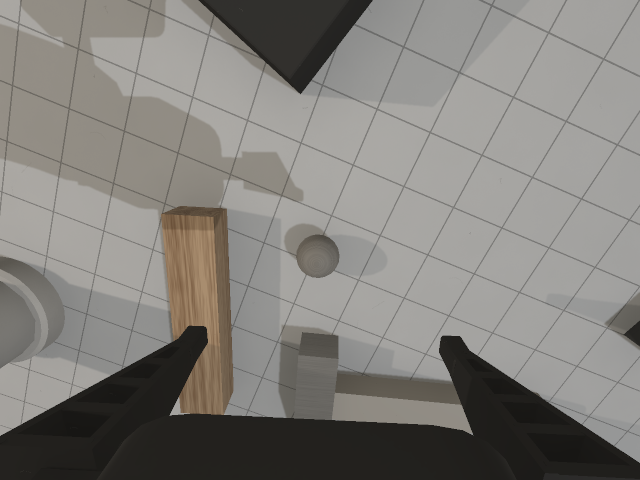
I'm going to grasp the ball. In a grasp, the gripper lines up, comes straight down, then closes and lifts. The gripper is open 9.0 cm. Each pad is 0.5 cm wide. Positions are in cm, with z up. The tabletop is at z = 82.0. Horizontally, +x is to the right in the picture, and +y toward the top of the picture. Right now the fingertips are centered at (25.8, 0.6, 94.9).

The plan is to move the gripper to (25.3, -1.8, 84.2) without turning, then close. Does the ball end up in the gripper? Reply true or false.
false
